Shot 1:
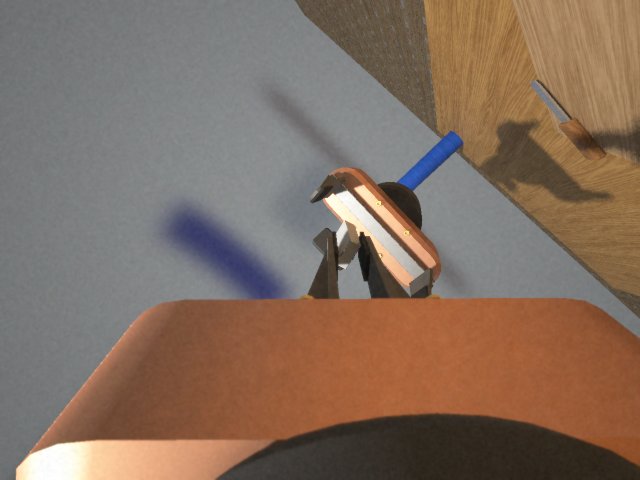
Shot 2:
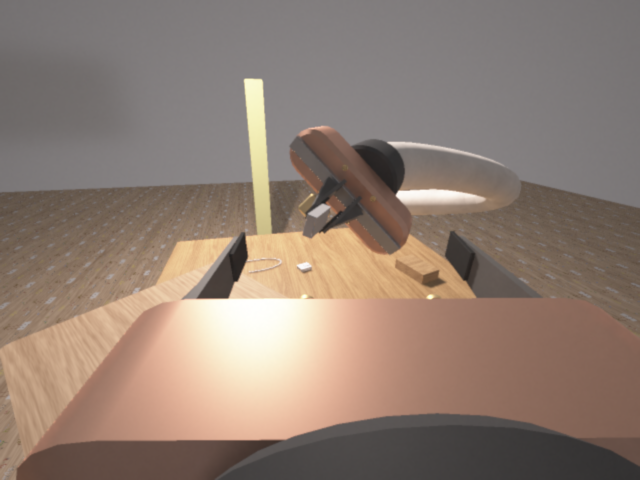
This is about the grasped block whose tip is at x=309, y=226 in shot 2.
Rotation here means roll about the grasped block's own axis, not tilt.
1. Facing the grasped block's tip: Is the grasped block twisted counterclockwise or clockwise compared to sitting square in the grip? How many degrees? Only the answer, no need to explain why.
Counterclockwise, 28 degrees

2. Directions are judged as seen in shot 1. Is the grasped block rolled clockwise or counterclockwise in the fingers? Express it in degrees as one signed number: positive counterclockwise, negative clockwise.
-28
